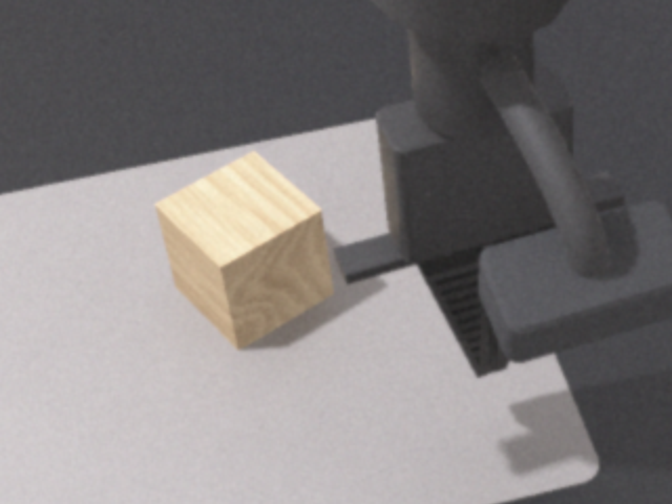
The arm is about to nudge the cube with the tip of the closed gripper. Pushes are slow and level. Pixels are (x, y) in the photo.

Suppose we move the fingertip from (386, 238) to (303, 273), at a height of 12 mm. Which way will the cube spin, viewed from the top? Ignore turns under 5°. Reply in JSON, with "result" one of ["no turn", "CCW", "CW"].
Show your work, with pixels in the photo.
In the photo, it goes mostly left.
The center of mass is at (246, 249). Projected to the push's height, it's at (250, 272).
The push's line passes below the center of mass.
Pushing left, below the center of mass, turns it clockwise.
Answer: {"result": "CW"}
